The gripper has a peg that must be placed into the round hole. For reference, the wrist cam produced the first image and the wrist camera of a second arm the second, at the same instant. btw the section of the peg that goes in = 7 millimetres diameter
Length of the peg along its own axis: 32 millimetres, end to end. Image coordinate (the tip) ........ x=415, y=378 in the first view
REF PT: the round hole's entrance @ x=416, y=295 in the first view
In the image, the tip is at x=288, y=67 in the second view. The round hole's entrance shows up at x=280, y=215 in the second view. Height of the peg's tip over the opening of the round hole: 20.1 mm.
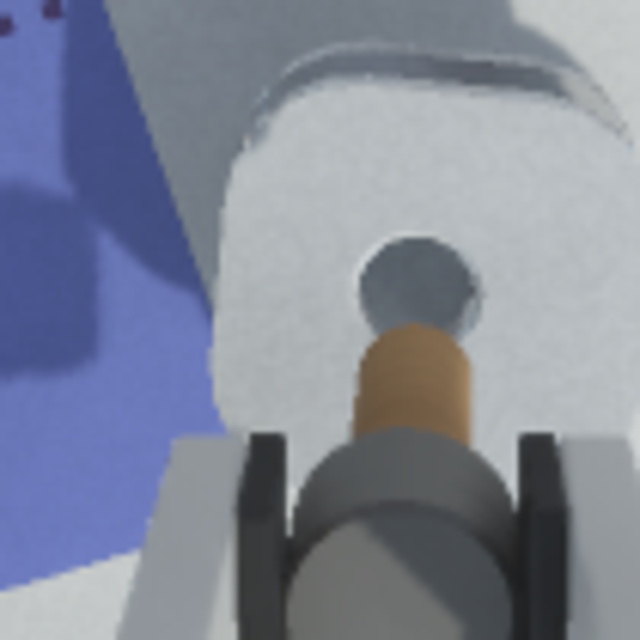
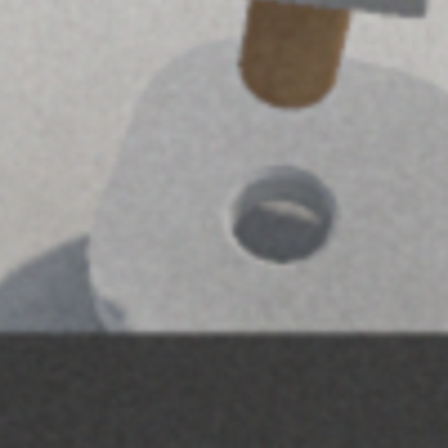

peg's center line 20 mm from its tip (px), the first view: x=406, y=513
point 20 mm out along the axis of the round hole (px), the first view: x=415, y=375
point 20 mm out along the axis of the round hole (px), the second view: x=286, y=67
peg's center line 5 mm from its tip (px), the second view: x=296, y=27
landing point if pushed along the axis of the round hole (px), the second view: x=282, y=215
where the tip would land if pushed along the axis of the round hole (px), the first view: x=415, y=297
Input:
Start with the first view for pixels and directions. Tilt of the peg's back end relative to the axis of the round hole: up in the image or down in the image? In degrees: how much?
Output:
5.3 deg down
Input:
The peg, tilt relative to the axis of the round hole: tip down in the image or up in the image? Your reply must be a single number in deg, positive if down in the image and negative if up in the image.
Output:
-5.3
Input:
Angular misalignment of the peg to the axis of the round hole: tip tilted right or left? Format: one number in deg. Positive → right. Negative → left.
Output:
1.3
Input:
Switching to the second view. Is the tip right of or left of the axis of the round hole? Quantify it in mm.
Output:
0 mm
